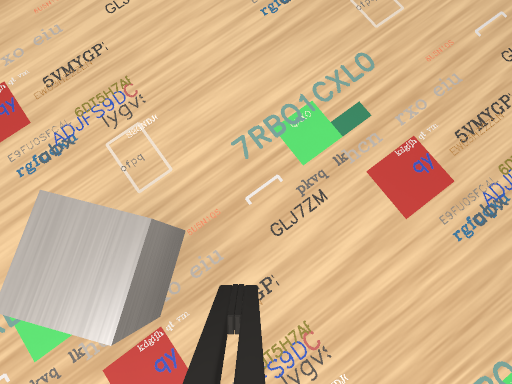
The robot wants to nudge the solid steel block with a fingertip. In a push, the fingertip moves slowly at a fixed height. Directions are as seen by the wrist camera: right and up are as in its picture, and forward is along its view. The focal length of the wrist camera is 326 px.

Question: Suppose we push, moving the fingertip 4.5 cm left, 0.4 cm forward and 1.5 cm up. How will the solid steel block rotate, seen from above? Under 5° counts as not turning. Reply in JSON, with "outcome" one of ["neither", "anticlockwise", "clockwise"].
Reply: {"outcome": "anticlockwise"}
